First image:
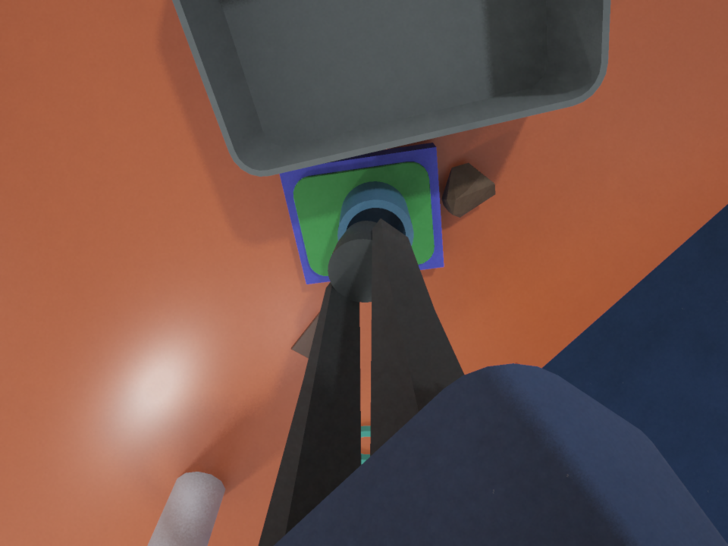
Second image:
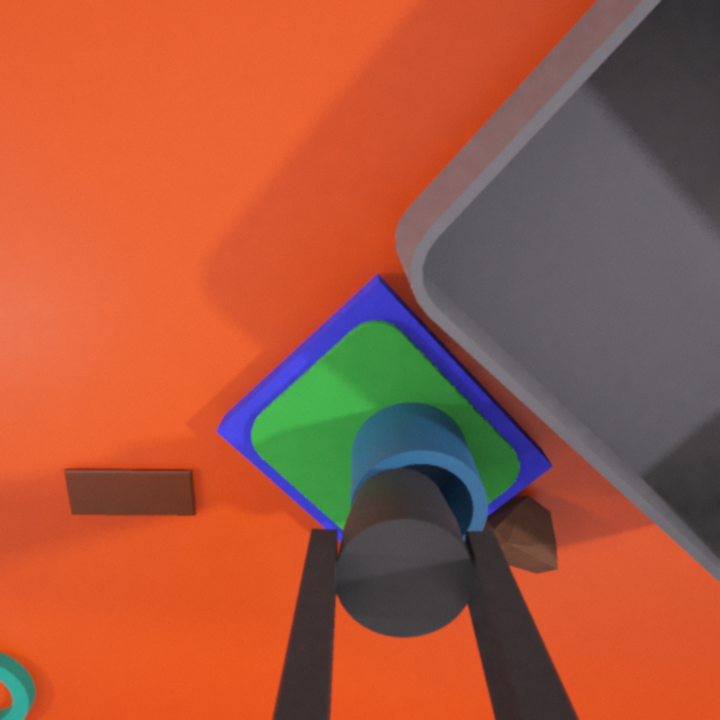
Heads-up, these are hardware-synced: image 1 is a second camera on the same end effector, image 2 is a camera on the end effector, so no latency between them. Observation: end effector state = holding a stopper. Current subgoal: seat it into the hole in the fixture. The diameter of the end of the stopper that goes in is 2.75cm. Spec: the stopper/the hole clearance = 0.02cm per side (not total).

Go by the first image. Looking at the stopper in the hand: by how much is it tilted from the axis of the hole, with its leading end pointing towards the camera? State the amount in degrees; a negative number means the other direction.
0
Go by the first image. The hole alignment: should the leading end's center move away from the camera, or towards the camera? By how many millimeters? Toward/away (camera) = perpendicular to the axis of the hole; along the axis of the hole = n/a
Towards, 3.4 mm
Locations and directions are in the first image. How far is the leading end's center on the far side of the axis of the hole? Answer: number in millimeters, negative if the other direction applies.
3.4
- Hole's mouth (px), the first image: [375, 236]
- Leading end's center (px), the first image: [366, 244]
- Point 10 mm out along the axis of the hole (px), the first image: [376, 245]
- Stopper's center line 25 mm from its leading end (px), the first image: [363, 268]
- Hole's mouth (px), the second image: [419, 511]
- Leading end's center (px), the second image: [398, 509]
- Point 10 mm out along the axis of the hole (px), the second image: [423, 535]
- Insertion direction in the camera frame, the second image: [0.00, -0.33, 0.94]
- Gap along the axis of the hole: 0.8 mm
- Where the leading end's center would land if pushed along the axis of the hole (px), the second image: [398, 507]
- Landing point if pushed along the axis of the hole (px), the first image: [366, 243]
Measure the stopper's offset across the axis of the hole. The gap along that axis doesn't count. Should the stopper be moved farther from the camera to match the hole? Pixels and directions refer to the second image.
Yes
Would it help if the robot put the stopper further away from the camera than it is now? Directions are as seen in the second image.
Yes
